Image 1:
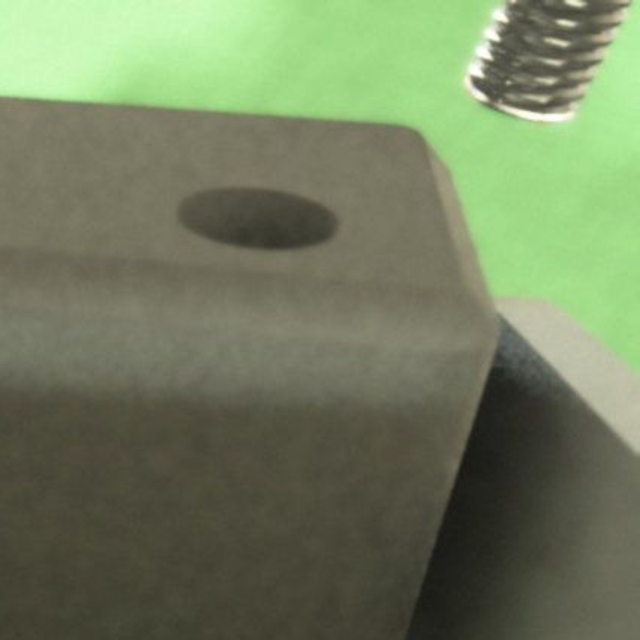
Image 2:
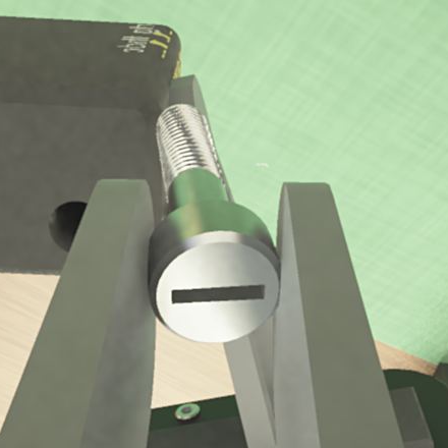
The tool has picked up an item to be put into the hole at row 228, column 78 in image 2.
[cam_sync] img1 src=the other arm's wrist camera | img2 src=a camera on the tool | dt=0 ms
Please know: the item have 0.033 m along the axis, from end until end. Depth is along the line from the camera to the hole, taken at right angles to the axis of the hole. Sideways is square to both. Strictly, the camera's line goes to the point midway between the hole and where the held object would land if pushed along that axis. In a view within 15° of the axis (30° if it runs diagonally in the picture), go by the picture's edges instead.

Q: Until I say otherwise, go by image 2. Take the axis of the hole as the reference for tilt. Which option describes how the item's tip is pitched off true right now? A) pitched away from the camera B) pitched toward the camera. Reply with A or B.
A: B

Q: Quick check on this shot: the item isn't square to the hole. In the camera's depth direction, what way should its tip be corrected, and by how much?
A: Away from the camera, 4°

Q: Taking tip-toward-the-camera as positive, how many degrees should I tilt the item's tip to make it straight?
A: -4 degrees

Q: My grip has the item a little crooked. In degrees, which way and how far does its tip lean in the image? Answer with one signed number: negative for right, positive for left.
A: 10°

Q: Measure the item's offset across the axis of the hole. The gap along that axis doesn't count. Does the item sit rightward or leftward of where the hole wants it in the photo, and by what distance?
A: Rightward, 8 mm

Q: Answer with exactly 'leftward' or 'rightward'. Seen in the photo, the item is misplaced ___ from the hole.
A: rightward

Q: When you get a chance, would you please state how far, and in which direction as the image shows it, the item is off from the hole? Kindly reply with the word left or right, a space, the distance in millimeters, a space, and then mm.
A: right 8 mm

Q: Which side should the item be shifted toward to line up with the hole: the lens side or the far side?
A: the far side

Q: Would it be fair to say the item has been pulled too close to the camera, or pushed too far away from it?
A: pulled
